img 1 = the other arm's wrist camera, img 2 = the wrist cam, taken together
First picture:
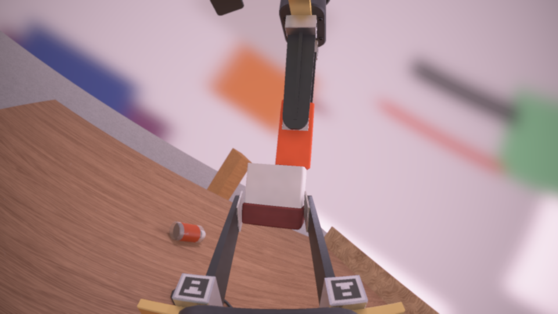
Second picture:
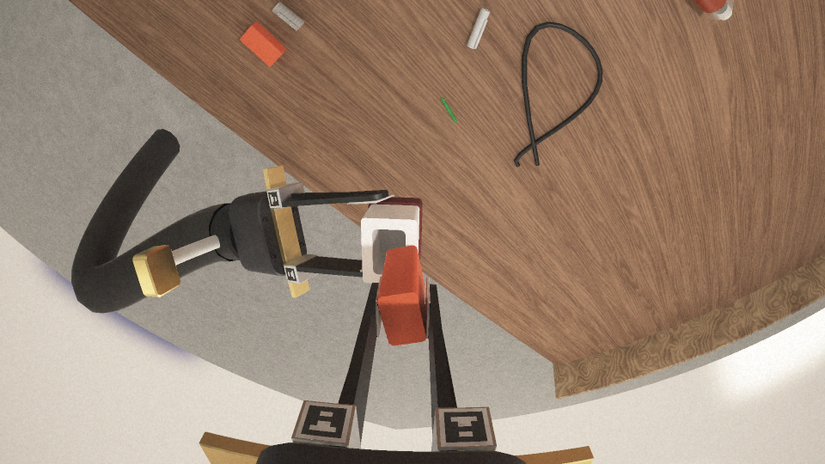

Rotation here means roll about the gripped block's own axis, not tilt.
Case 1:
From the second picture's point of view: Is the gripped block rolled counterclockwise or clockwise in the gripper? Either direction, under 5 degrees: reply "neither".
counterclockwise
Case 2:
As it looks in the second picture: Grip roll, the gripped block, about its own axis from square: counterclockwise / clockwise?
counterclockwise
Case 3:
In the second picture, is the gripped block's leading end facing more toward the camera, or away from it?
away
